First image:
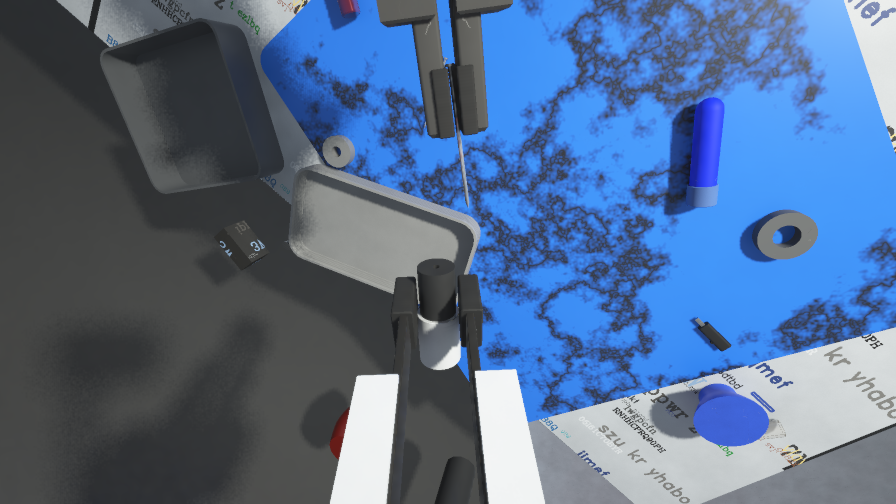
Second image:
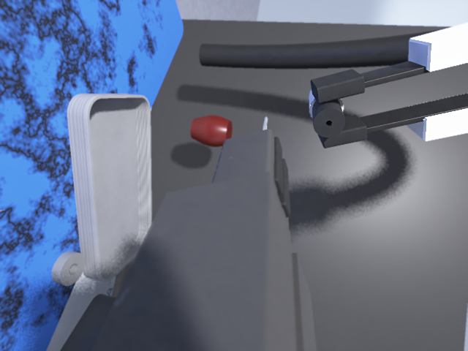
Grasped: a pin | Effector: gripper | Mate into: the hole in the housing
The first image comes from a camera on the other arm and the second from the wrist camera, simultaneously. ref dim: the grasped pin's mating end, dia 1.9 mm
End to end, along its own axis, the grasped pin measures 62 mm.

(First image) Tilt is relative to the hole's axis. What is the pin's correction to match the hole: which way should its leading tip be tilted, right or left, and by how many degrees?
Left, 6 degrees
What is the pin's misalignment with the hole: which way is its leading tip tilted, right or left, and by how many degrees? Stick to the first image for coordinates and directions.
Right, 6 degrees
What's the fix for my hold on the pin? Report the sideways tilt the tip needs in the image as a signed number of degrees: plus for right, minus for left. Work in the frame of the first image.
-6°
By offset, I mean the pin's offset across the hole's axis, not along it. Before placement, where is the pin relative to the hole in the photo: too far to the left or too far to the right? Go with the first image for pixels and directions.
It's too far to the right.
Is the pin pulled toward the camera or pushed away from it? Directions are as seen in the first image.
pushed
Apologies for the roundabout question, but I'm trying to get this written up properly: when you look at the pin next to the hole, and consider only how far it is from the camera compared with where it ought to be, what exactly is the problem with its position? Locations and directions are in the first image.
It's too far from the camera
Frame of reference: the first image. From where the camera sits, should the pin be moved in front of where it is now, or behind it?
in front
